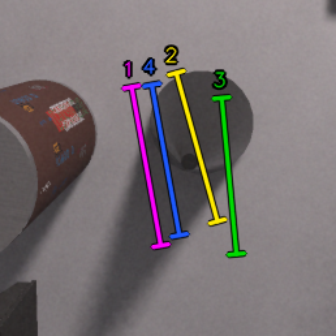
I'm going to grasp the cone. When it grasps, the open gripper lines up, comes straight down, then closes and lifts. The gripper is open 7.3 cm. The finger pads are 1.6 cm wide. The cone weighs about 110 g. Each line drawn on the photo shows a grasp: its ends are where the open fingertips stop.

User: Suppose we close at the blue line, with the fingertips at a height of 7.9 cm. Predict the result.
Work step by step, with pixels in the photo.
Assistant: Open fingertips: (151, 84) and (179, 235)
Way in: clear.
The fingers overlap it by 1.8 cm from their tips.
They meet a corner or a slope.
That's too steep for friction to hold.
Answer: It slips out as the fingers close.
